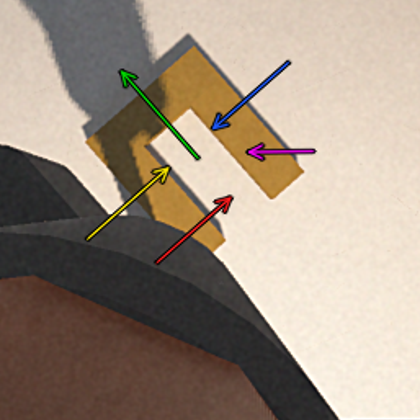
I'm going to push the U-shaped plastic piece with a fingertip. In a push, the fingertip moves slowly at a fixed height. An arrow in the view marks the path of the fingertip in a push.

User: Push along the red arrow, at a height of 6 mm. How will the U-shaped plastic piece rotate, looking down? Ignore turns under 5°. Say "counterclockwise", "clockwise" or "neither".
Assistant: counterclockwise
